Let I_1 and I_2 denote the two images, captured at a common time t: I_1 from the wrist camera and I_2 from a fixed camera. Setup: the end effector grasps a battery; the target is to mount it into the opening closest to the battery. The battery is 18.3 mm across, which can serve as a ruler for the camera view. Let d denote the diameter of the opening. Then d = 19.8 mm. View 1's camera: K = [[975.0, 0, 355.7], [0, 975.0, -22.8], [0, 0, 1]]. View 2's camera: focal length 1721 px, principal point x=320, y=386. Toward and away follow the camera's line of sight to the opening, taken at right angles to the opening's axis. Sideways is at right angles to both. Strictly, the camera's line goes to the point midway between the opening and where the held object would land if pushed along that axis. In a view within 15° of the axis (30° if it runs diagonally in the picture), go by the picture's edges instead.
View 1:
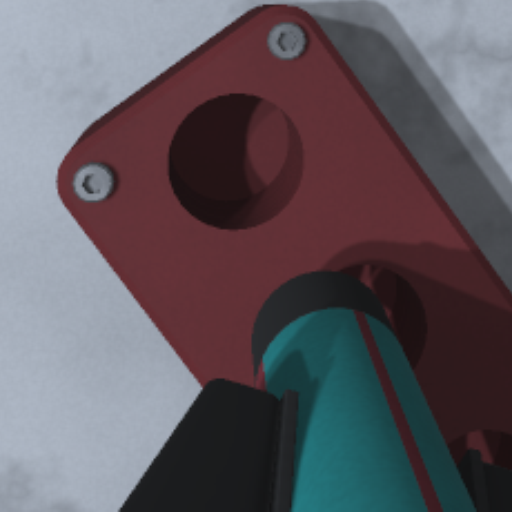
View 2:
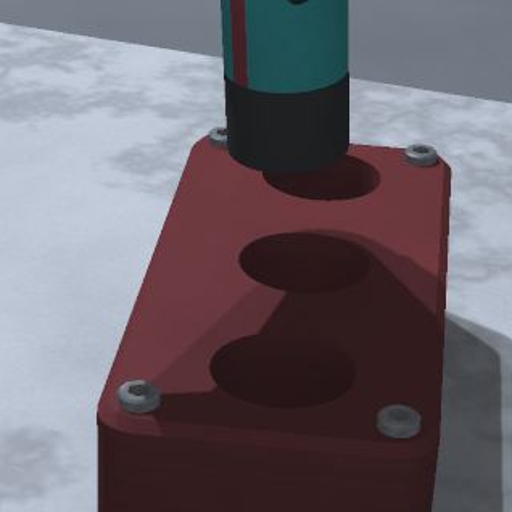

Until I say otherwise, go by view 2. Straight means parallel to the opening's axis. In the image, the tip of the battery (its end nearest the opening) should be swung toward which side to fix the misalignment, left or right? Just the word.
left
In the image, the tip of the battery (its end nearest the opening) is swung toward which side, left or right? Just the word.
right
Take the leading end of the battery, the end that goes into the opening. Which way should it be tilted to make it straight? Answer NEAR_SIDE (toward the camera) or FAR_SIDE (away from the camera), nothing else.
NEAR_SIDE
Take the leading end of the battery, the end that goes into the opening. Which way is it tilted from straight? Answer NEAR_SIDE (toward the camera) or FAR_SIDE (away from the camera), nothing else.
FAR_SIDE
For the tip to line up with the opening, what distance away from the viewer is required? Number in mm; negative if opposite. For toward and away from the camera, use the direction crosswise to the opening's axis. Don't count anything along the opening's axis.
-8.8
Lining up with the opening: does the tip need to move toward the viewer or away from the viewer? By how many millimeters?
8.8 mm toward
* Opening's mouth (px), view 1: x=362, y=332
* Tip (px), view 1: x=320, y=337
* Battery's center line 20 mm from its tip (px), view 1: x=341, y=412
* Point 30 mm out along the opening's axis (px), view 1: x=408, y=416
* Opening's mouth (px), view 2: x=304, y=261
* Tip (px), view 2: x=288, y=147
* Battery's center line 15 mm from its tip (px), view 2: x=286, y=54
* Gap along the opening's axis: 14.5 mm
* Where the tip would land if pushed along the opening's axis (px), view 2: x=283, y=234
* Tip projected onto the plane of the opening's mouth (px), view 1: x=306, y=304
